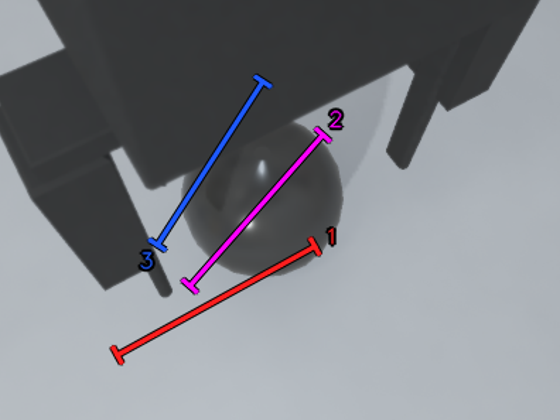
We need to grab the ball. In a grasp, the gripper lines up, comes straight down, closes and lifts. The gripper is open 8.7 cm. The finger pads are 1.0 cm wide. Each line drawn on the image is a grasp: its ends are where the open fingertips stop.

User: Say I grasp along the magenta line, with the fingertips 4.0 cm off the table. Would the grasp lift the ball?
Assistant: Yes.
